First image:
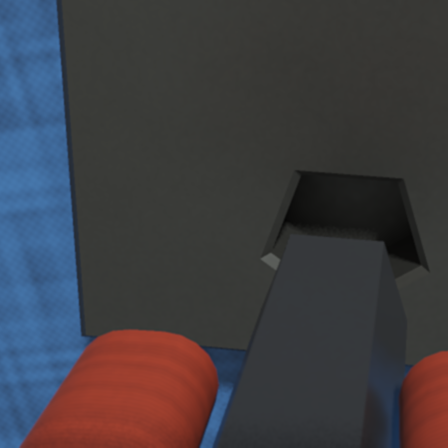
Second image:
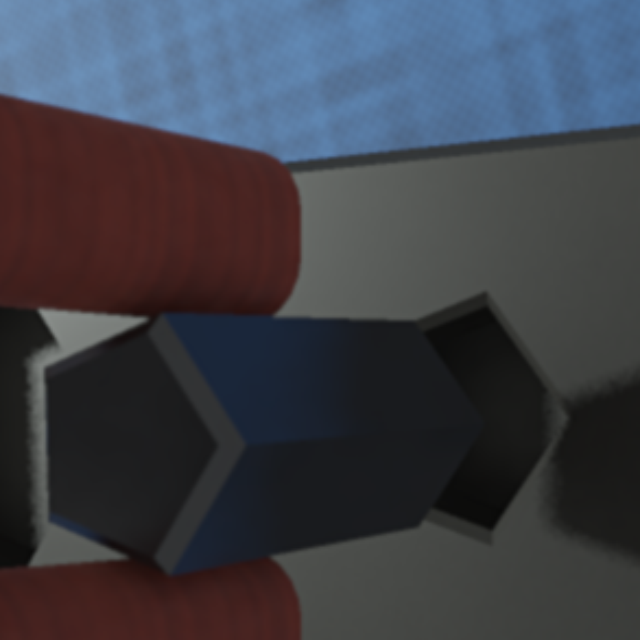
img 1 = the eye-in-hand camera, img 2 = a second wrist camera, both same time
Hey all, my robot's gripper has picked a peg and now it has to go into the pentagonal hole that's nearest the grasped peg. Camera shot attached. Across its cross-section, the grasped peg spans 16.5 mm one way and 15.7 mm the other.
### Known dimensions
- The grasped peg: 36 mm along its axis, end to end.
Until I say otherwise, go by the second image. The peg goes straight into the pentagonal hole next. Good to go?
Yes. It's lined up and straight, so guide it straight in.
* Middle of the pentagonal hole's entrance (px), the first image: [345, 241]
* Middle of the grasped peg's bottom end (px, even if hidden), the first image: [335, 288]
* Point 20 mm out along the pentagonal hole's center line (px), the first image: [324, 342]
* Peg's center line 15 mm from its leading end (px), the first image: [317, 379]
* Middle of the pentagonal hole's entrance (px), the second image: [451, 419]
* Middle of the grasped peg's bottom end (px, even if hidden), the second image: [392, 423]
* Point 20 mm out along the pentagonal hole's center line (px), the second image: [334, 428]
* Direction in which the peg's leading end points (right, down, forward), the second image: [0.55, -0.04, 0.83]
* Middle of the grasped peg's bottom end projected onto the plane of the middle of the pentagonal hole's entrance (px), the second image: [450, 419]
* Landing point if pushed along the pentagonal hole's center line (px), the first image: [345, 240]
